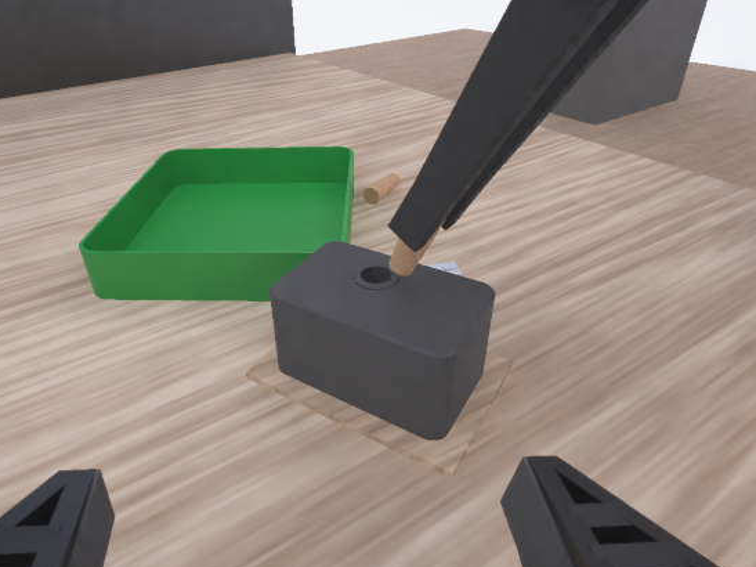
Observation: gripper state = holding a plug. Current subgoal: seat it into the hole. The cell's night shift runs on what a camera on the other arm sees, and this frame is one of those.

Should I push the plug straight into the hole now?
No. Swing the plug's tail end 20 deg to the left and 6 deg further from the camera, pivoting on its tip. Shift the plug 11.3 mm to the left and 6.8 mm further from the camera. Then push it straight in.
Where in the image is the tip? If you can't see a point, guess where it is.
(400, 267)
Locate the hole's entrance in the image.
(376, 274)
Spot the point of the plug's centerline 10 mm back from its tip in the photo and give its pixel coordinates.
(408, 251)
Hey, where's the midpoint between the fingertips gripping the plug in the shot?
(422, 224)
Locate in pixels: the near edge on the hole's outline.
(375, 283)
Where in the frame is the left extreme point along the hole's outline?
(360, 274)
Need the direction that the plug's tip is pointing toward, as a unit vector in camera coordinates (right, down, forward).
[-0.29, 0.73, 0.62]
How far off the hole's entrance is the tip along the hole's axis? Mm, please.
8.8 mm
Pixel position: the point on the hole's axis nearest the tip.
(376, 259)
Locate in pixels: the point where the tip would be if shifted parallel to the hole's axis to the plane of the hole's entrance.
(399, 283)
